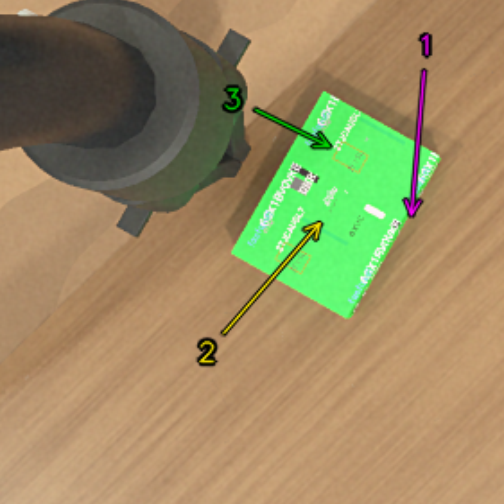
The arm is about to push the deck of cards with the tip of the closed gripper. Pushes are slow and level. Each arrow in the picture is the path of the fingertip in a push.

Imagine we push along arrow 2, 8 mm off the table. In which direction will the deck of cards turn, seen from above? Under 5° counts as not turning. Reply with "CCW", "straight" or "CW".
straight
